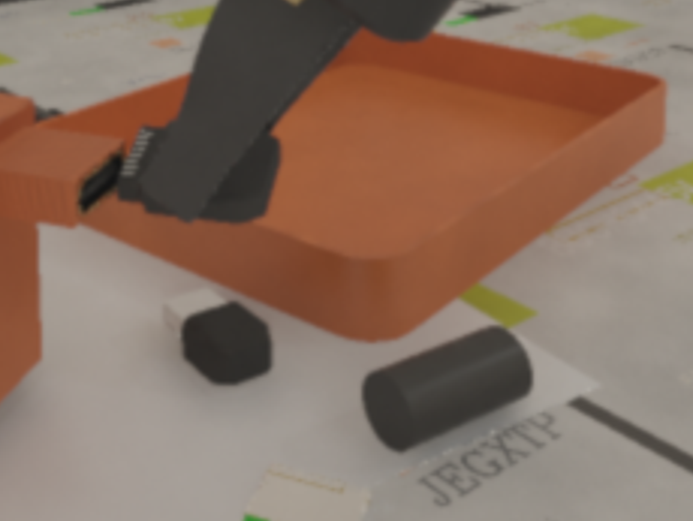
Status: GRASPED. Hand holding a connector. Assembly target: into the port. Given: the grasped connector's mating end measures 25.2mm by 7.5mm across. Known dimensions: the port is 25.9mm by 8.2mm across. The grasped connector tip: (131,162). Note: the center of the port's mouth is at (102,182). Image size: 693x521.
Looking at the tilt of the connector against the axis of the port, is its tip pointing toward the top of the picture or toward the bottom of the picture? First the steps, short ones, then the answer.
Tip at (131,162)
30 mm back along its center line: (241,173)
If it were straight, that would be at (239,177)
The difference has a component of 4.9 px toward the top of the picture
At about 4.06 px/mm, that's 4.9 / 4.06 = 1.2 mm
Its tail end leans asin(1.2 / 30) = 2° that way, so its tip points toward the bottom of the picture
=> Down

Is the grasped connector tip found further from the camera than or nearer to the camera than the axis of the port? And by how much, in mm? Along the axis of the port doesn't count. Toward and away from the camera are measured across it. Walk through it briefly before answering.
Tip at (131,162), port at (102,182)
Gap along the axis ≈ 1.8 mm
Pushed straight in, it lands at (125,161)
Its miss has a component of 19.7 px further from the camera
Scale that way ≈ 1.56 px/mm
Offset = 19.7 / 1.56 = 12.6 mm
=> Further, 12.6 mm

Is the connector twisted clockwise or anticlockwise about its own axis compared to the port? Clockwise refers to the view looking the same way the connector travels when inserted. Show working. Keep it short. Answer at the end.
Across its tip, its midline runs from (128,151) to (133,172)
Matched to the port, that would run from (130,148) to (131,175)
So it's rolled about 22° anticlockwise
=> Anticlockwise

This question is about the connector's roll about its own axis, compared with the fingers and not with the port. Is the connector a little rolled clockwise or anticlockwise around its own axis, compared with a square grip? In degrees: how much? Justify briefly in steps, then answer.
Across its tip, its midline runs from (128,151) to (133,172)
Square in the fingers, that would run from (130,148) to (131,175)
So it's rolled about 22° anticlockwise
=> Anticlockwise, 22°

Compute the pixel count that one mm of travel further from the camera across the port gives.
1.6
